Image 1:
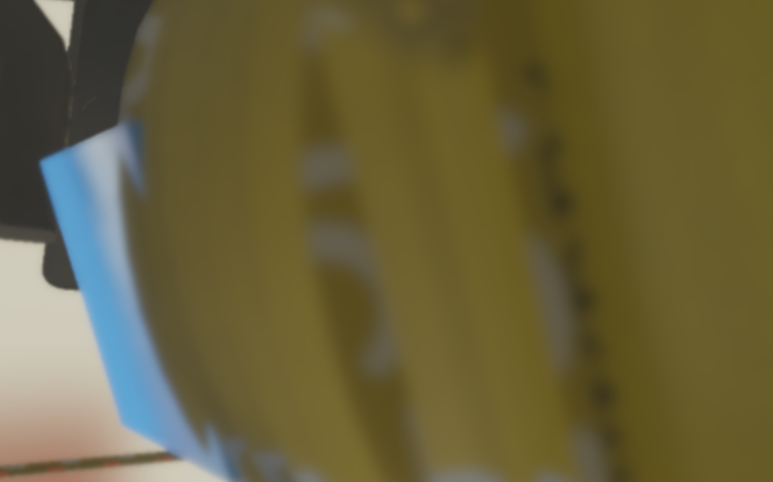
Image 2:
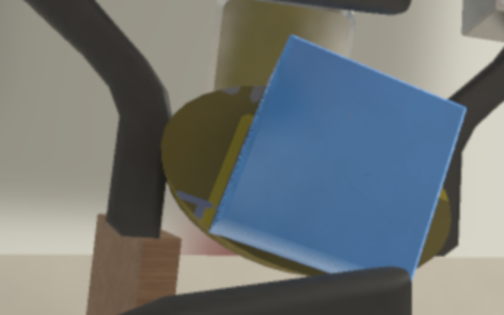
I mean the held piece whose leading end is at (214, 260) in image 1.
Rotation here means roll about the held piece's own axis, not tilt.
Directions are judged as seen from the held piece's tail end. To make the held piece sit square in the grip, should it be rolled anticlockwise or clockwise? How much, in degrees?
15 degrees clockwise

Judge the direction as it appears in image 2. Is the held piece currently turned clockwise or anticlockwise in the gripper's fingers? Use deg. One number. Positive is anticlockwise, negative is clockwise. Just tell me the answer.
-15
